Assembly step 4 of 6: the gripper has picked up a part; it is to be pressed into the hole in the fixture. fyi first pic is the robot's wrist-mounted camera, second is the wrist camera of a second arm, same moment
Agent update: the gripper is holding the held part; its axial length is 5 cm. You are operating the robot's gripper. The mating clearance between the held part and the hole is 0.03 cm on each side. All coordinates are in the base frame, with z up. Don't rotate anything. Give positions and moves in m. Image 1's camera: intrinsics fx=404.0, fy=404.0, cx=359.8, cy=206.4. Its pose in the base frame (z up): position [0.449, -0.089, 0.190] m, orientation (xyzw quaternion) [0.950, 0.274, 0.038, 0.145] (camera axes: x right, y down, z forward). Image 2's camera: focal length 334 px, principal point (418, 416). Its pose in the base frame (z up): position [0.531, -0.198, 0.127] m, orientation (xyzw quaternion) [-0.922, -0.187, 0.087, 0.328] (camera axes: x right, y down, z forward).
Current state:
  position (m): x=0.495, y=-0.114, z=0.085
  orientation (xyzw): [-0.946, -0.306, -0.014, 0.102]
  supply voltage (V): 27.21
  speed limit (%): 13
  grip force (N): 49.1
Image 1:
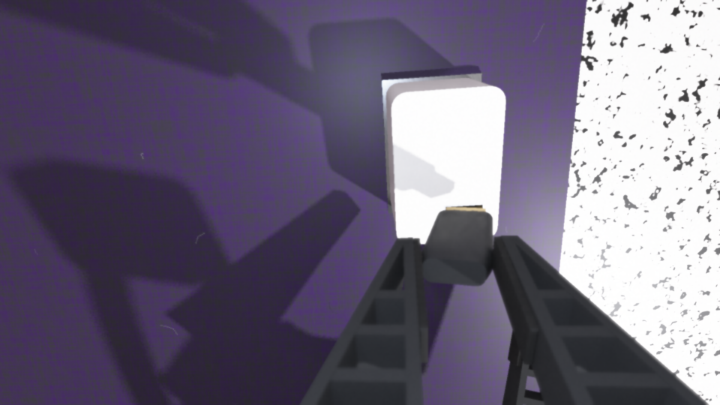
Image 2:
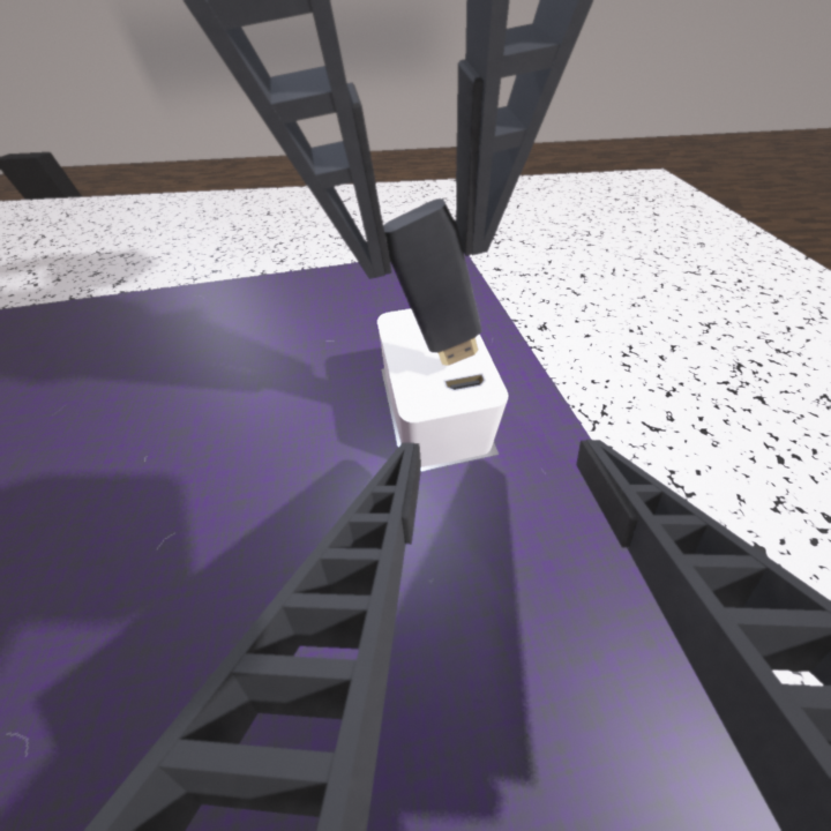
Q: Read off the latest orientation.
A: [-0.946, -0.306, -0.014, 0.102]
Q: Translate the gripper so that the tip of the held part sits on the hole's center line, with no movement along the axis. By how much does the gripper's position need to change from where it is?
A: x=0.004, y=-0.002, z=0.000
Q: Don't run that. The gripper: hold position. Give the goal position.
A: x=0.495, y=-0.114, z=0.085
